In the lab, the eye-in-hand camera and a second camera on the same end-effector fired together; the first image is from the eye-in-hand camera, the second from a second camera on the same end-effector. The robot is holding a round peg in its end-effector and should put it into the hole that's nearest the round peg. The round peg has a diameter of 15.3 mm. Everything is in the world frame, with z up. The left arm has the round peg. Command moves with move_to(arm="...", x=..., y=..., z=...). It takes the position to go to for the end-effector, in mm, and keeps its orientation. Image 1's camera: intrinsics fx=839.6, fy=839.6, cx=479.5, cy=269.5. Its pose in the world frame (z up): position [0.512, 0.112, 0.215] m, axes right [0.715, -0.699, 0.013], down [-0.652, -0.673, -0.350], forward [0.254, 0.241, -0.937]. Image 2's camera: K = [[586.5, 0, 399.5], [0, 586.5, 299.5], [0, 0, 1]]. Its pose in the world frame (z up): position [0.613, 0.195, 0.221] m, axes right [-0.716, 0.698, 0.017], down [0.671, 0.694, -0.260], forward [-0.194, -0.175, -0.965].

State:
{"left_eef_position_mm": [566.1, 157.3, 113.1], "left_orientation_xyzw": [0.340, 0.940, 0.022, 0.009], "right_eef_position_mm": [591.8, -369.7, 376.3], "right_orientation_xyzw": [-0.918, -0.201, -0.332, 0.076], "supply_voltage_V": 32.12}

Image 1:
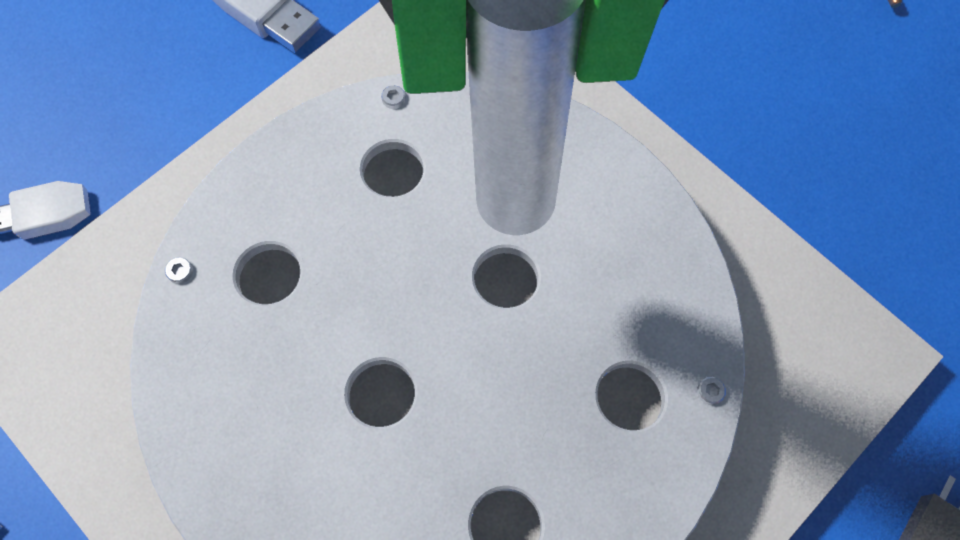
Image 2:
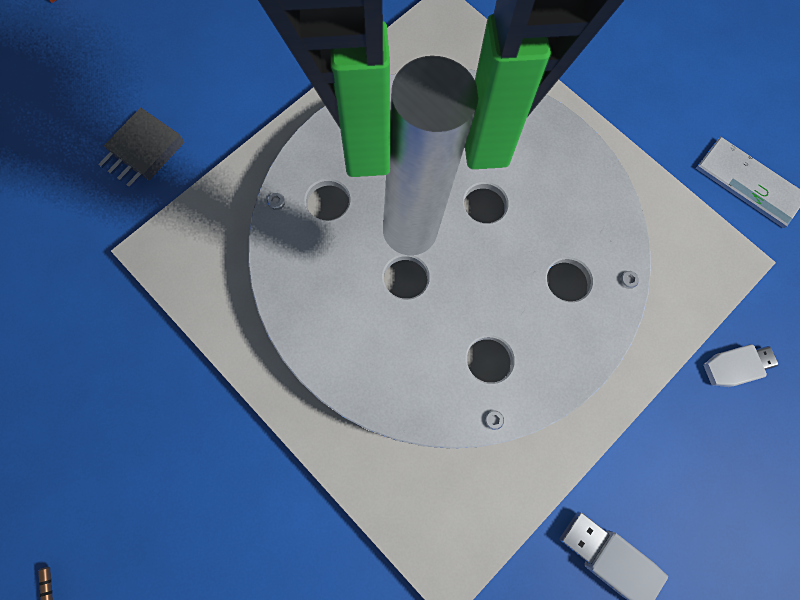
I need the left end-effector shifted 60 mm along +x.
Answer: move_to(arm="left", x=626.1, y=157.3, z=113.1)
